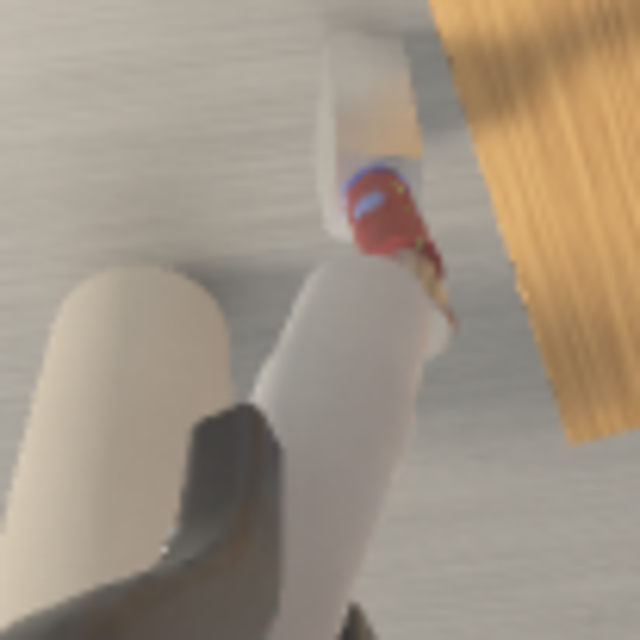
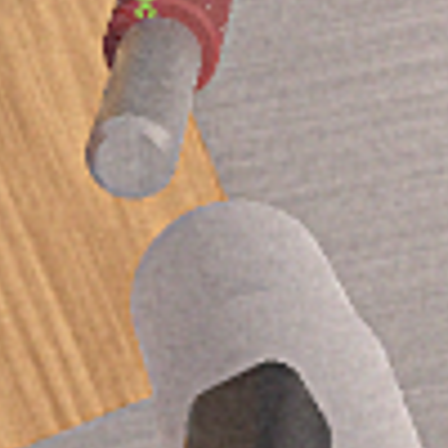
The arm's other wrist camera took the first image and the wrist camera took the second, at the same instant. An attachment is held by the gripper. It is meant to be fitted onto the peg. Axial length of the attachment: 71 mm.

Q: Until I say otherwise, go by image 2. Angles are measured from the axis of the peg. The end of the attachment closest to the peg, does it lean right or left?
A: It leans left.
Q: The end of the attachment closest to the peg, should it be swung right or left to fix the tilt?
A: It should be swung right.
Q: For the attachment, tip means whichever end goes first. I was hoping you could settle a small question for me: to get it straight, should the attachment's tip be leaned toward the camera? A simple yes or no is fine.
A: Yes
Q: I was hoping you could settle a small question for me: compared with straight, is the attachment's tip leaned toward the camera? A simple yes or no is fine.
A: No
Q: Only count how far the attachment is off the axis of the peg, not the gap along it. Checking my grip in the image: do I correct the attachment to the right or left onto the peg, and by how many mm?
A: Left, 10.4 mm
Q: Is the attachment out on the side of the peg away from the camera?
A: Yes
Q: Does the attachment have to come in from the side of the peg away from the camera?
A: Yes
